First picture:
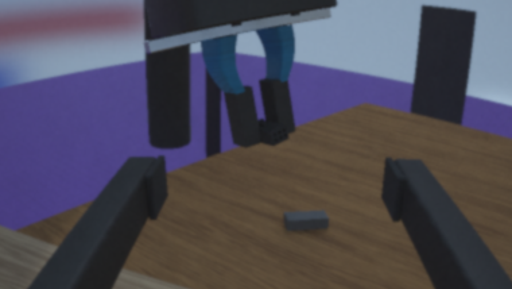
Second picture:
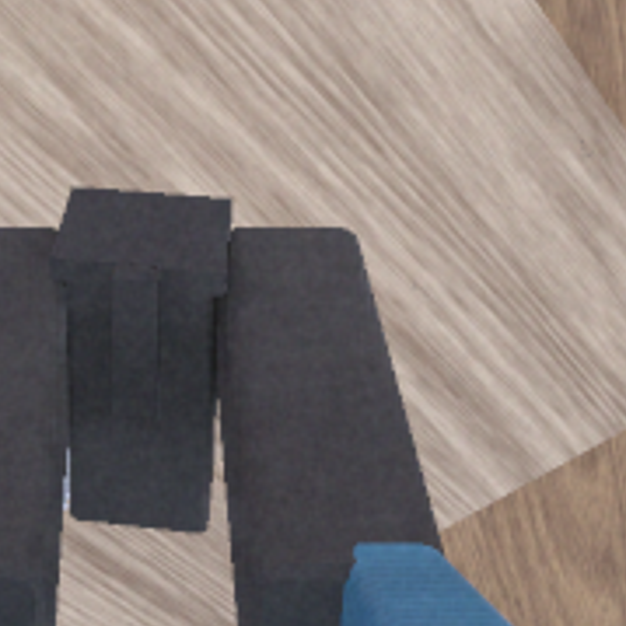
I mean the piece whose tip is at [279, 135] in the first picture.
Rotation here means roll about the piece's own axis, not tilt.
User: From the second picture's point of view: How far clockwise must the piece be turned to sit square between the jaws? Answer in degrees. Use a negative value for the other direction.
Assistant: -7.8
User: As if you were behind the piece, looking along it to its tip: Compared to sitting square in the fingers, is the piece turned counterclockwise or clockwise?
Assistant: clockwise
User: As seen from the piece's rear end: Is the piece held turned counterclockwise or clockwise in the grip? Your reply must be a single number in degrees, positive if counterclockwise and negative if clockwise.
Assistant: -7.8
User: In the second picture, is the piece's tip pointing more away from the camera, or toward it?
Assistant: away
